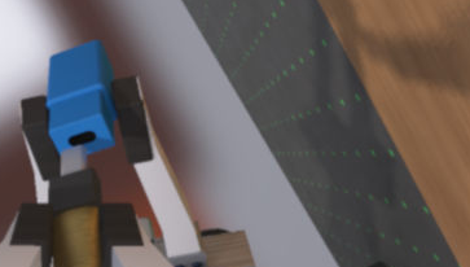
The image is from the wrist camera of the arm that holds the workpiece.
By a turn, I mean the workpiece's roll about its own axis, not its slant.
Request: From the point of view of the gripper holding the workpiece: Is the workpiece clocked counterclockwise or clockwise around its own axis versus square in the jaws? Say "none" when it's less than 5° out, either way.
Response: Counterclockwise

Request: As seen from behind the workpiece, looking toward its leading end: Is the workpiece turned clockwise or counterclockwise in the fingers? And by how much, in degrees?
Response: Counterclockwise, 21.0°

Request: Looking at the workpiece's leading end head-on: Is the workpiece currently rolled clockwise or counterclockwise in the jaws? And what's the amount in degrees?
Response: Clockwise, 21.0°

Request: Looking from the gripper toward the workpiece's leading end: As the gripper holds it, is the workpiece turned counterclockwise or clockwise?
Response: Counterclockwise
